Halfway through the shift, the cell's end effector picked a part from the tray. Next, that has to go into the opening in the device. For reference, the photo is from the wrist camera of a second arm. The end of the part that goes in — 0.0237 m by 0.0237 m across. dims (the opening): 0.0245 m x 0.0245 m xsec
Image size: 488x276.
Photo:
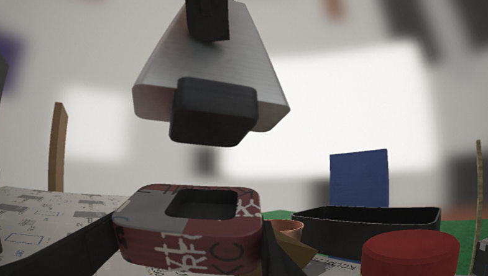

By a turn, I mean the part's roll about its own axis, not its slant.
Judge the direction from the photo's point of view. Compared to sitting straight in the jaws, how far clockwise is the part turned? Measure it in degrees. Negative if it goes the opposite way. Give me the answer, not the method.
22
